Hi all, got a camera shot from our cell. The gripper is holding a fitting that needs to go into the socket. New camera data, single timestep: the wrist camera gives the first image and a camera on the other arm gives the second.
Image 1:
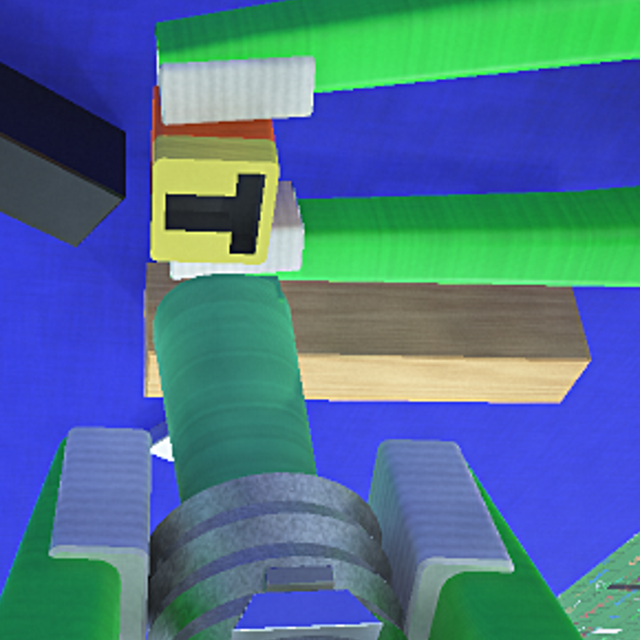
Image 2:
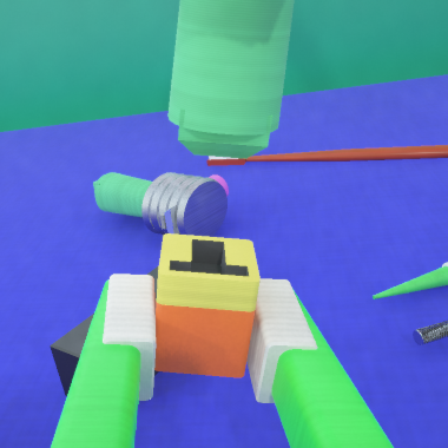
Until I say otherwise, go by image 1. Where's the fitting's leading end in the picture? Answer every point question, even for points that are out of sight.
x=217, y=303

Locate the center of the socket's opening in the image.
x=212, y=214

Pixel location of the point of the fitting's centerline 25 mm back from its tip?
x=236, y=420

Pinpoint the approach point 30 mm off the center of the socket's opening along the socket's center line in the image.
x=221, y=332

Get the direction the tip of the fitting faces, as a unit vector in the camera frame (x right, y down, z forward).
[-0.09, -0.75, 0.65]

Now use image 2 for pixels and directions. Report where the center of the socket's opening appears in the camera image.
x=208, y=255

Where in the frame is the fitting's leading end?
x=219, y=148

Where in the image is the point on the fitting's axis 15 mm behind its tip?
x=228, y=66

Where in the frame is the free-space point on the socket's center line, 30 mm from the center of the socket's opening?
x=224, y=111

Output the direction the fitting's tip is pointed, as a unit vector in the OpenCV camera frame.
[-0.06, 0.84, 0.53]

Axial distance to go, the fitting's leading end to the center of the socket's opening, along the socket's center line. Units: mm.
23.0 mm

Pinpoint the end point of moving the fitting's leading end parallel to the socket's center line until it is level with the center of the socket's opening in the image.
x=207, y=255

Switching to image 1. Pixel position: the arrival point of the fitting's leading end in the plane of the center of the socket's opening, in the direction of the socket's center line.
x=210, y=214

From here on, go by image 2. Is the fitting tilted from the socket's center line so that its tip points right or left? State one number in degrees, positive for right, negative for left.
0

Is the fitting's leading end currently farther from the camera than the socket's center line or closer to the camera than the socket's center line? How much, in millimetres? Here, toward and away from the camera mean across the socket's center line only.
0.3 mm farther

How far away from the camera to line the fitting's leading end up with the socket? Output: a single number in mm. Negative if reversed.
-0.3

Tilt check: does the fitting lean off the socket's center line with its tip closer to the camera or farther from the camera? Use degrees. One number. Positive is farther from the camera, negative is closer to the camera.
3
